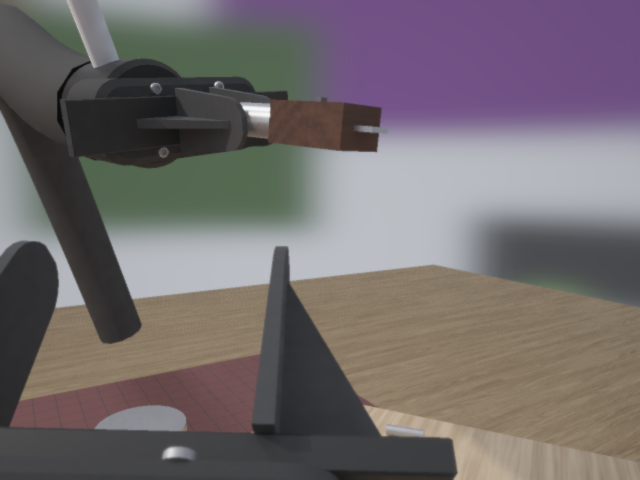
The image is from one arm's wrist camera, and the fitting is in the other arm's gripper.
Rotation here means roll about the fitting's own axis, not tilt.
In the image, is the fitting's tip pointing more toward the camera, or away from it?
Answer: toward
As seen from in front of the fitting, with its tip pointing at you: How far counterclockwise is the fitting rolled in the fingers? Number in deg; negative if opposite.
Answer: -8
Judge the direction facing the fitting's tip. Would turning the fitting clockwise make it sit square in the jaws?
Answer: no
